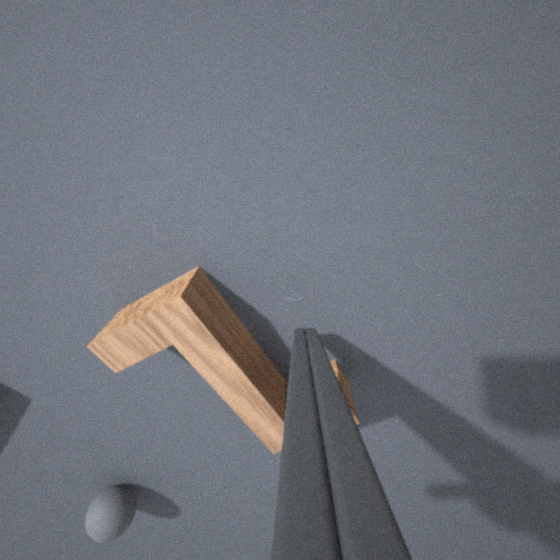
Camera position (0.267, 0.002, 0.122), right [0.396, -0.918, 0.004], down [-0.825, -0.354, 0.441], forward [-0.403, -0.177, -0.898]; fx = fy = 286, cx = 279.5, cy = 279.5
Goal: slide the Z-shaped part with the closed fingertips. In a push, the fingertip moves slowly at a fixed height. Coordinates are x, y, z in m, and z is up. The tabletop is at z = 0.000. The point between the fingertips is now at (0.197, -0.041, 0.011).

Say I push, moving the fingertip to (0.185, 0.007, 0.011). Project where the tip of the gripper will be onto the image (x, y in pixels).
(198, 317)

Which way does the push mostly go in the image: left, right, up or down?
left

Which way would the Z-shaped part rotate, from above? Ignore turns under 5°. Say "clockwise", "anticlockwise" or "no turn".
anticlockwise

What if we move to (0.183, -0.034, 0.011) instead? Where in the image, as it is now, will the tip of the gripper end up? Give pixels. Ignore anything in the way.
(278, 348)

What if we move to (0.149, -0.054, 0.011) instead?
(287, 404)

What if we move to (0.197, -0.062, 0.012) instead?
(343, 345)
